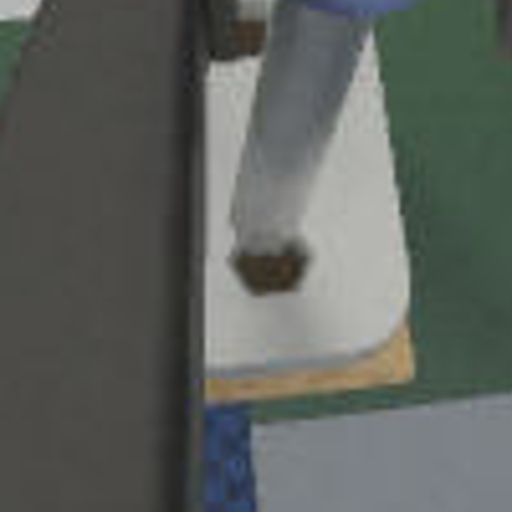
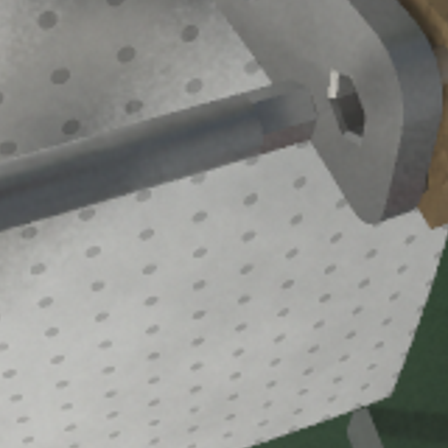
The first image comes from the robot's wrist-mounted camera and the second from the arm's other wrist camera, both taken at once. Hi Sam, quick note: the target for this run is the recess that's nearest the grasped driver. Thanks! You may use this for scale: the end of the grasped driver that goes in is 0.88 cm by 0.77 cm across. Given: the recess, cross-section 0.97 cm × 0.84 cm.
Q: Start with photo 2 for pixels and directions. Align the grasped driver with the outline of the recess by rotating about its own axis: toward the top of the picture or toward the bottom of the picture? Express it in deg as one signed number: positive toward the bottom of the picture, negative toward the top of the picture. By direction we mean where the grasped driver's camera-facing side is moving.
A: -6
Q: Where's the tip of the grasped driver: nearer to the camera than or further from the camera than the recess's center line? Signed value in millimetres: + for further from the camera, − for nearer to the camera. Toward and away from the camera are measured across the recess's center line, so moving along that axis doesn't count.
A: 2
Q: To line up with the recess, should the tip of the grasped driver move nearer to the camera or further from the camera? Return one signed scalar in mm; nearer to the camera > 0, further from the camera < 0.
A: 2
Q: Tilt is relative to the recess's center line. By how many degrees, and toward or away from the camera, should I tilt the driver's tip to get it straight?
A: 6 degrees, toward the camera.
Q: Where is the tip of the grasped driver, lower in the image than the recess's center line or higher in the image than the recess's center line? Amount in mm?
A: 2 mm higher
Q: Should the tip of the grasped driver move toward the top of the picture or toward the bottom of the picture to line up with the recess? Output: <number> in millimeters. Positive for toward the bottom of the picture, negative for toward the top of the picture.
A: 2
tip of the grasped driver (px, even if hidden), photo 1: (263, 223)
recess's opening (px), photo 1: (270, 258)
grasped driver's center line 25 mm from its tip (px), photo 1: (282, 156)
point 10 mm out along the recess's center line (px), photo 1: (270, 231)
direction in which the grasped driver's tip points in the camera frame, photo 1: [-0.06, 0.50, 0.86]
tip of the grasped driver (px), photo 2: (304, 108)
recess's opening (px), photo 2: (346, 107)
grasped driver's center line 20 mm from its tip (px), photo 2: (186, 142)
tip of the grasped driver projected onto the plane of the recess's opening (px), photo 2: (337, 97)
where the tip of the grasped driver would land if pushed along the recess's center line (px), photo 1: (263, 239)
